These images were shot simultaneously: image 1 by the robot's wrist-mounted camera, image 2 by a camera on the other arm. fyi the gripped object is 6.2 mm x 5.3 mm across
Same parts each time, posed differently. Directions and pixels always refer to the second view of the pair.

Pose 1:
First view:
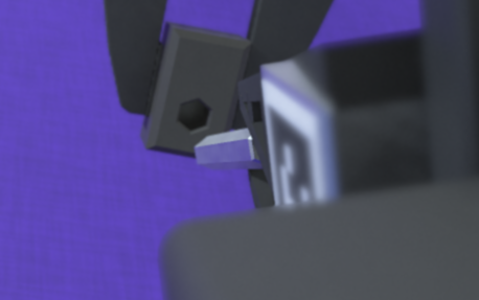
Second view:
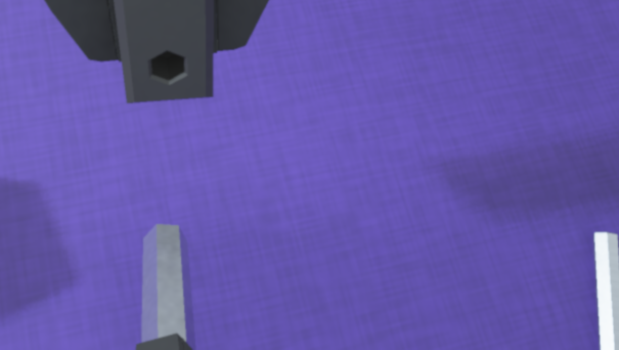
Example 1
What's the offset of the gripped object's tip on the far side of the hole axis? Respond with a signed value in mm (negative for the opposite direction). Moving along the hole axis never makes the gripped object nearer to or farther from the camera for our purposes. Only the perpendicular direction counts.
0.0

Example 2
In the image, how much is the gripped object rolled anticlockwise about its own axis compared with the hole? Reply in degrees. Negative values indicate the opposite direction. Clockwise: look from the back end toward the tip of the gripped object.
20
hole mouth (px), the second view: (168, 67)

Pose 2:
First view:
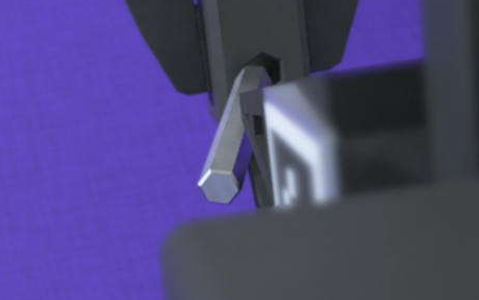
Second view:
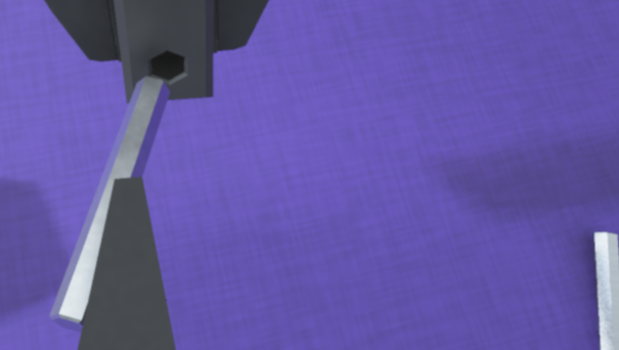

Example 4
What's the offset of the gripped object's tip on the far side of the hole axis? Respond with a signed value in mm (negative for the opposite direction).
-0.2

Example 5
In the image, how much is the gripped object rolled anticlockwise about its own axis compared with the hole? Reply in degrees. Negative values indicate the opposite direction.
20
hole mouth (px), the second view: (168, 67)

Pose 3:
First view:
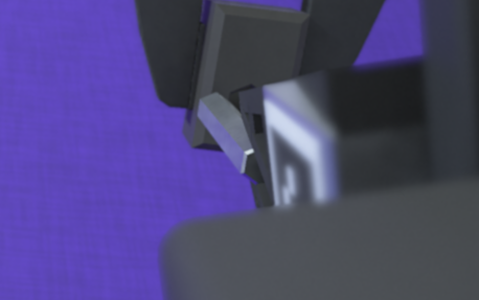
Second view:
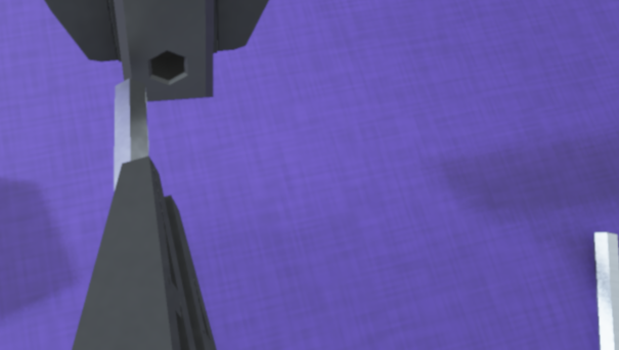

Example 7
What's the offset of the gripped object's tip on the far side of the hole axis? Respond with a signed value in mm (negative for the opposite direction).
0.7

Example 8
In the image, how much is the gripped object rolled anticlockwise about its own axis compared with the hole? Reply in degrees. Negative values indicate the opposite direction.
0
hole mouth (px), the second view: (168, 67)
